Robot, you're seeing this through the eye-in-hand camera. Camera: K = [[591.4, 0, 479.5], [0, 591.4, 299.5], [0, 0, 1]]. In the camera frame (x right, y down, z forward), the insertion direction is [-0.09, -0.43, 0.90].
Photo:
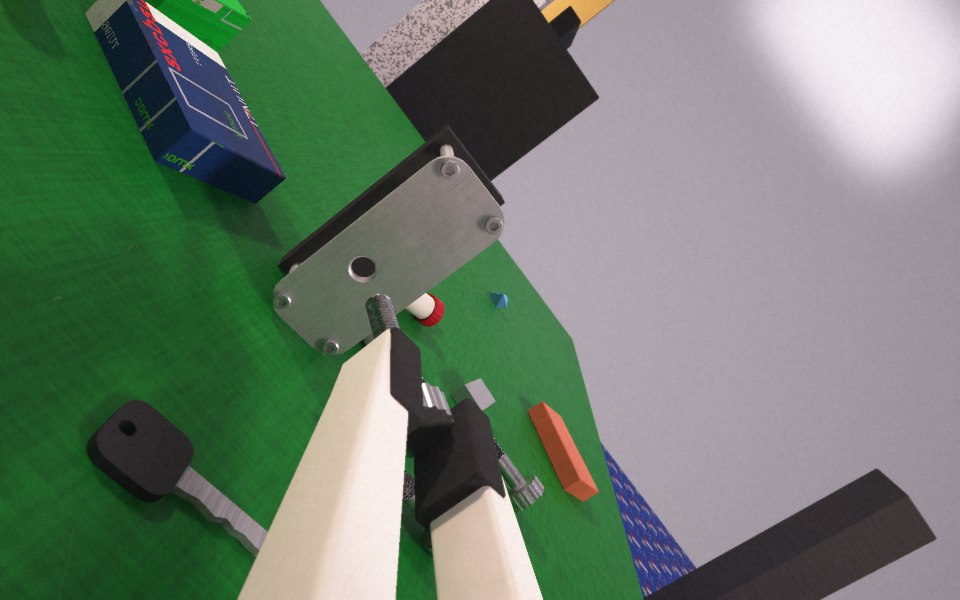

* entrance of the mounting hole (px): [363, 269]
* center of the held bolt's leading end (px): [378, 303]
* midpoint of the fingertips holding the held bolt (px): [416, 395]
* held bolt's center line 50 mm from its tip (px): [415, 431]
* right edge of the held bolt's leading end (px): [390, 303]
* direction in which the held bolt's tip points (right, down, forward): [-0.31, -0.61, 0.73]
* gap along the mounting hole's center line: 33.0 mm
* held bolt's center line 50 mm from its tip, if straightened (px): [363, 399]
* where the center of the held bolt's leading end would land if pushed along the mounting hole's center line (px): [384, 262]
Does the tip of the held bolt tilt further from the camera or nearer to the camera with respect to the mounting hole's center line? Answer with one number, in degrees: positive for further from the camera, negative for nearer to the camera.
-11
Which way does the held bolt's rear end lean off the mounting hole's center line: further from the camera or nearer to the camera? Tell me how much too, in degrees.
further, 11°
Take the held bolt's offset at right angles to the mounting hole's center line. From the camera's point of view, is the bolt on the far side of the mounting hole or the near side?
The near side
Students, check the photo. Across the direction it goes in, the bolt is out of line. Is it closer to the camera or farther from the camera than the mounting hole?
Closer
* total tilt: 19°
